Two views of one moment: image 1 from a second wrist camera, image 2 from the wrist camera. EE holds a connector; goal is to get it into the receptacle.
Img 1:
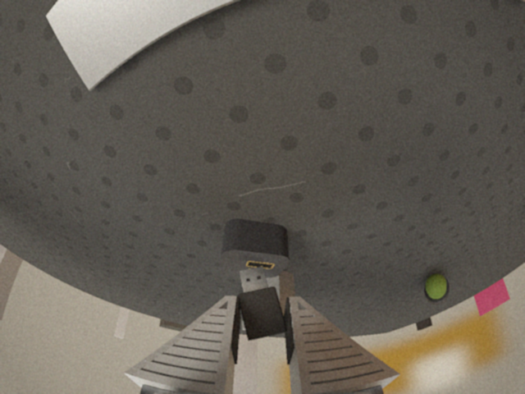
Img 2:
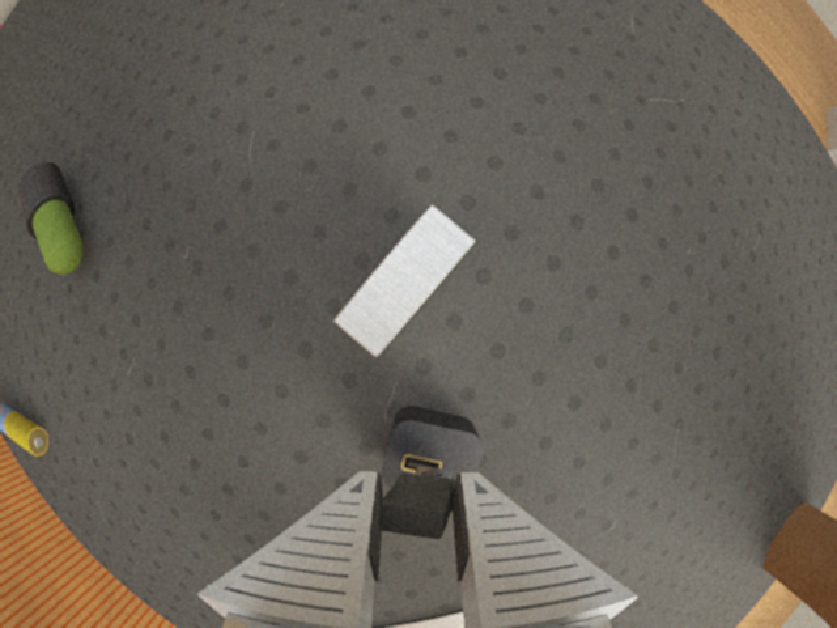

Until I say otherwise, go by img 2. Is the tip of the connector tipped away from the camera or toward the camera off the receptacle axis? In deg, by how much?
Away, 5 deg
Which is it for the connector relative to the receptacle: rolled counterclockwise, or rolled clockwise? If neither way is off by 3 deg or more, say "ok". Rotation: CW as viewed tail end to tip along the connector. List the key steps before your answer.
Across its tip, its midline runs from [418, 471] to [451, 474]
Matched to the receptacle, that would run from [418, 468] to [450, 478]
So it's rolled about 13° counterclockwise
=> Counterclockwise
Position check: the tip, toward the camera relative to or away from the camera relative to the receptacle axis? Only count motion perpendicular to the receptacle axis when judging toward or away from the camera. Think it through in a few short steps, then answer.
Img 2: tip at [434, 473], receptacle at [421, 465]
Img 1: tip at [251, 269], receptacle at [260, 265]
Let g be the gap along the axis, d the offset away from img 2's camera, and s the offset to the right in img 2
s ≈ 4.4 mm
In img 2 it looks 2.9 mm out along the axis: 0.45 g + 0.89 d - 0.03 s = 2.9
In img 1 it looks 2.5 mm out along the axis: 0.9 g - 0.43 d + 0.03 s = 2.5
Solving: g = 3.4 mm, d = 1.7 mm
=> Away
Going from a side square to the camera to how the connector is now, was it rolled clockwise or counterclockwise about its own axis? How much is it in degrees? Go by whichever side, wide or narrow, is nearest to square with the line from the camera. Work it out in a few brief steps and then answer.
Across its tip, its midline runs from [418, 471] to [451, 474]
Square to the camera, that would run from [419, 466] to [450, 480]
So it's rolled about 21° counterclockwise
=> Counterclockwise, 21 deg
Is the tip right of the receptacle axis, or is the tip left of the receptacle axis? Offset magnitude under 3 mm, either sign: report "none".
Right
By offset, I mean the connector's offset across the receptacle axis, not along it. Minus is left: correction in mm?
-4.4 mm
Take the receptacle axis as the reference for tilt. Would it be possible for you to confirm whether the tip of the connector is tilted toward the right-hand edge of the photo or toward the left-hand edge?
It is tilted toward the right-hand edge.
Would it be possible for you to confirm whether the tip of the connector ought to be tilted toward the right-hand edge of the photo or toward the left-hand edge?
It ought to be tilted toward the left-hand edge.
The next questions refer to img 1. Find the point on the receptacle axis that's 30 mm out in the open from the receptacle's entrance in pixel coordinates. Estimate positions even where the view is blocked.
[259, 322]
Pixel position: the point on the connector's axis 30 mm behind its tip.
[265, 327]
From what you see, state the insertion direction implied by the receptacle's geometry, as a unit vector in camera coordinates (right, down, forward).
[0.00, -0.73, 0.69]
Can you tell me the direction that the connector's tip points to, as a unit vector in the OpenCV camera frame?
[-0.23, -0.75, 0.62]
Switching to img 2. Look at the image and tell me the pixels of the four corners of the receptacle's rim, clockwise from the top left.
[406, 455], [440, 463], [436, 475], [403, 467]
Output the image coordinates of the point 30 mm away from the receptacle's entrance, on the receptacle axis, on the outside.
[423, 511]
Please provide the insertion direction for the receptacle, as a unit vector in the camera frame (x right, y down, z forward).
[0.00, -0.04, 1.00]
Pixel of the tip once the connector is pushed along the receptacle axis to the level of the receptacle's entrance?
[434, 468]
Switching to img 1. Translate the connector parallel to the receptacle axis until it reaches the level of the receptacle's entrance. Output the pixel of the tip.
[251, 263]
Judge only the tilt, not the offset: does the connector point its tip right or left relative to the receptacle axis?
Left
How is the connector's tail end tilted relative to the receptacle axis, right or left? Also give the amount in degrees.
Right, 14 deg
